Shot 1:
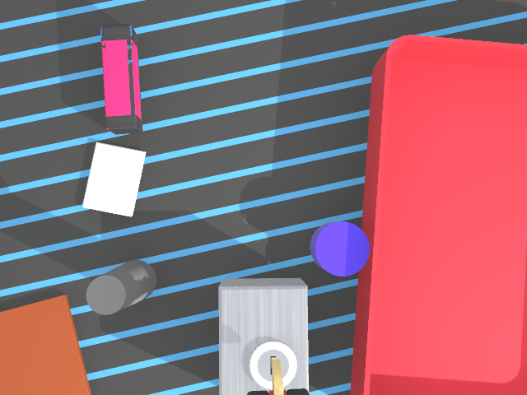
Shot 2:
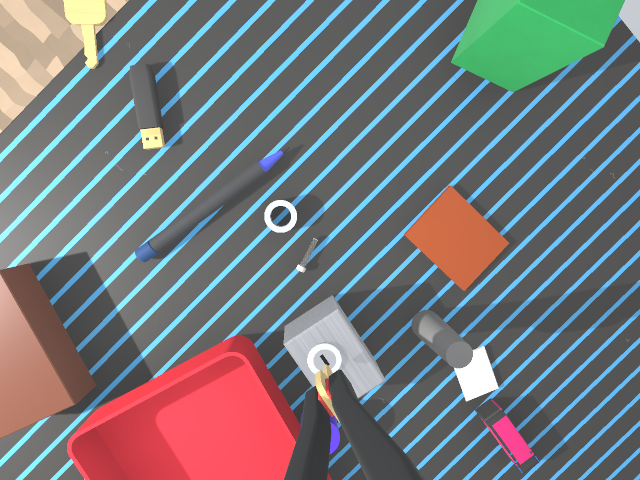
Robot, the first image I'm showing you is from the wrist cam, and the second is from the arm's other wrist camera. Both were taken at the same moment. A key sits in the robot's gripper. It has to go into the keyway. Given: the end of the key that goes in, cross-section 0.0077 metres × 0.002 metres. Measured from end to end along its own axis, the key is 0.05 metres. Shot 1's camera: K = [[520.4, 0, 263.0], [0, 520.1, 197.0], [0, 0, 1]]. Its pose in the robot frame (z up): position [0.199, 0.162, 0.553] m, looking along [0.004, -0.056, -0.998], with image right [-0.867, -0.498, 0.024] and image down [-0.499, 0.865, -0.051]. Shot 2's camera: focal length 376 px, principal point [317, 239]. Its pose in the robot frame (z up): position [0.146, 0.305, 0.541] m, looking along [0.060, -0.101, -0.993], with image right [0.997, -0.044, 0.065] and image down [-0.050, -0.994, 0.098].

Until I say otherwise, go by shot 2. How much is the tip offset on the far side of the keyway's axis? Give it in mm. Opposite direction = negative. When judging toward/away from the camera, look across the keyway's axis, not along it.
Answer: 2.5
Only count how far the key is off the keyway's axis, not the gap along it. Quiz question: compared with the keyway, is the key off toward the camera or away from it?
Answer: Away from it
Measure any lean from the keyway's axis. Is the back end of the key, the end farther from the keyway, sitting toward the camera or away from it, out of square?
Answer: Toward the camera
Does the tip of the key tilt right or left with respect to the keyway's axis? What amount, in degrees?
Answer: Right, 2°
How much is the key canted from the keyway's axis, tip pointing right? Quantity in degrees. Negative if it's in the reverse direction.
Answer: 2
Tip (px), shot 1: [273, 362]
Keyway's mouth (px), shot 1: [273, 365]
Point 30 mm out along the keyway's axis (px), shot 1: [276, 387]
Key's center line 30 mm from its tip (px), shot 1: [277, 391]
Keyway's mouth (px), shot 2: [324, 360]
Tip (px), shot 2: [328, 368]
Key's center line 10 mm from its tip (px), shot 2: [329, 375]
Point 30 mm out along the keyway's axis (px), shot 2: [329, 384]
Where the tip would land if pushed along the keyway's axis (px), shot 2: [327, 364]
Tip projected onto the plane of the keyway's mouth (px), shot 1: [273, 359]
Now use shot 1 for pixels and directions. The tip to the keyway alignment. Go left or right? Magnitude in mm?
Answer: Right, 0.1 mm
